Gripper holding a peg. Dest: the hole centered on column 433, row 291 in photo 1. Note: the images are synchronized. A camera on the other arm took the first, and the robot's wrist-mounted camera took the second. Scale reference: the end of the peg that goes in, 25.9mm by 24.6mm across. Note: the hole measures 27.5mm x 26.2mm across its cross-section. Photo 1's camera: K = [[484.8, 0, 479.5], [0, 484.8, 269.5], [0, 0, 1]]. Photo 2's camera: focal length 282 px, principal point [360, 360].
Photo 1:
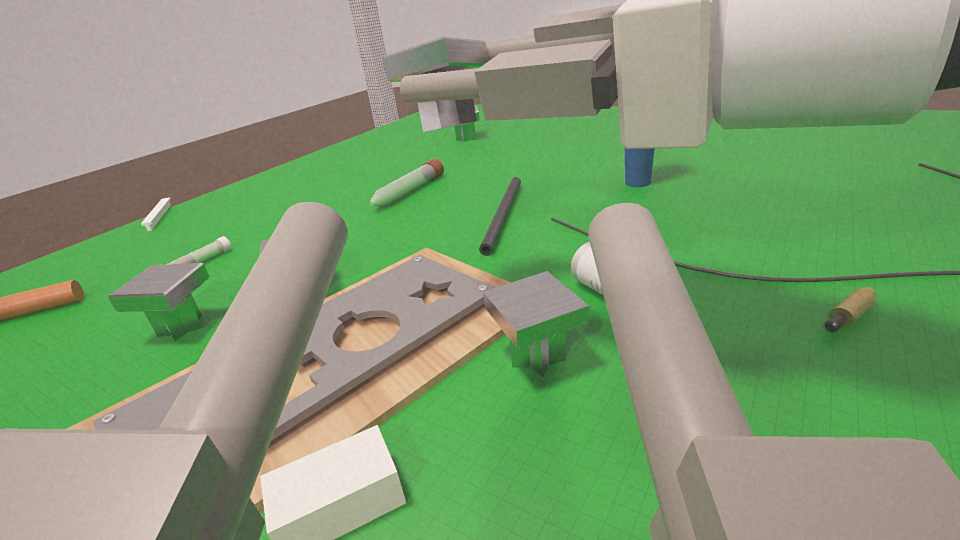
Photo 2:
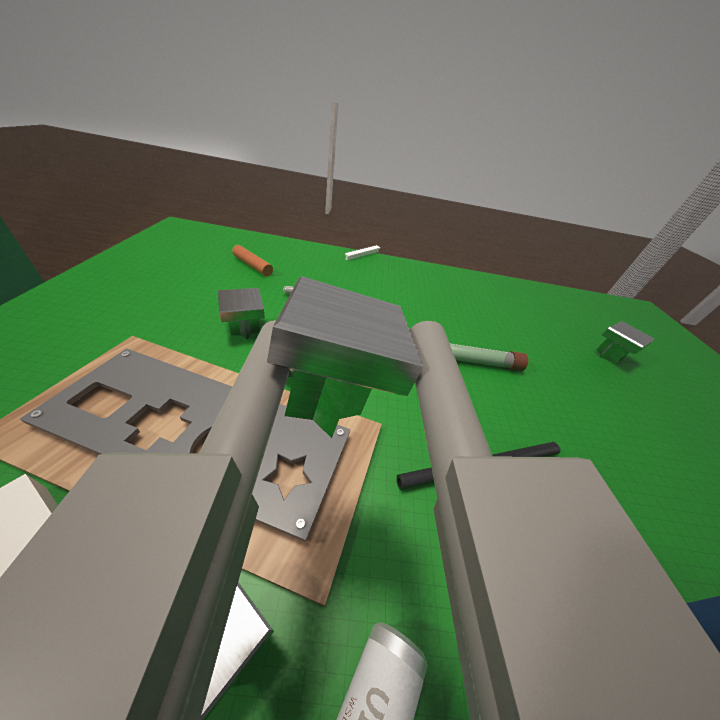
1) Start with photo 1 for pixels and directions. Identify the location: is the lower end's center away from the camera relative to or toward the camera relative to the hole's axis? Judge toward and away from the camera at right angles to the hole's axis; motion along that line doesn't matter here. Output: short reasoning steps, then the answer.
Photo 1: lower end at [450, 126], hole at [433, 291]
Photo 2: lower end at [322, 406], hole at [288, 473]
Let g be the gap along the axis, d the offset away from photo 1's camera, and s the offset to the right in photo 1
s ≈ 22.3 mm
In photo 1 it looks 76.1 mm out along the axis: 0.86 g + 0.52 d - 0.02 s = 76.1
In photo 2 it looks 12.0 mm across the axis (right is positive): 0.93 d + 0.38 s = 12.0
Solving: g = 86.7 mm, d = 3.8 mm
Answer: Away
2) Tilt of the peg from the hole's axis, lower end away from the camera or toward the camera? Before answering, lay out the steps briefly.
If it were straight, the peg would be seen about 77° from end-on
It's seen about 91° from end-on
Its back end leans 91 - 77 = 14° away from the camera, so its lower end points toward the camera
Answer: Toward
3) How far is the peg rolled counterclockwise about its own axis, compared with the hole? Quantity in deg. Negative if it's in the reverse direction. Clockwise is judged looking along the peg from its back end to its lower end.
+17
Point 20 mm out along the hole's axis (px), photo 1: [427, 260]
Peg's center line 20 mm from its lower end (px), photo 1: [441, 83]
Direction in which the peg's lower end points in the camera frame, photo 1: [0.18, 0.94, 0.27]
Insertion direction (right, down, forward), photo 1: [0.11, 0.86, 0.49]
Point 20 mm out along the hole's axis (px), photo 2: [287, 456]
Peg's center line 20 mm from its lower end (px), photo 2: [337, 357]
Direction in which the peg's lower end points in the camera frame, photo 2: [-0.31, 0.80, 0.51]
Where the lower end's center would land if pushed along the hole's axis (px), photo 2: [313, 503]
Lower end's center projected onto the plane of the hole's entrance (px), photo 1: [471, 281]
